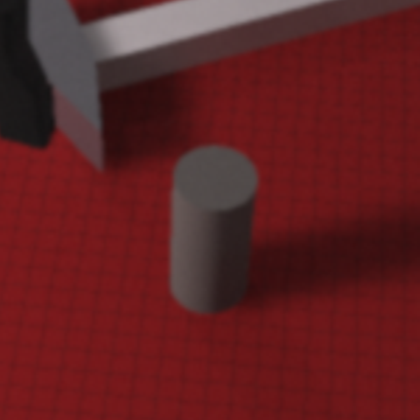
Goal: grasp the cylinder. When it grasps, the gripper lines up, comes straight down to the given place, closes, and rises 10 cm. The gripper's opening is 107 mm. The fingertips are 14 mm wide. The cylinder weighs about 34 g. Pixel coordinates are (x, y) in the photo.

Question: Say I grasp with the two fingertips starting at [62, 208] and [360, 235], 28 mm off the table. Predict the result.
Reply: It's held firmly, and lifts cleanly.
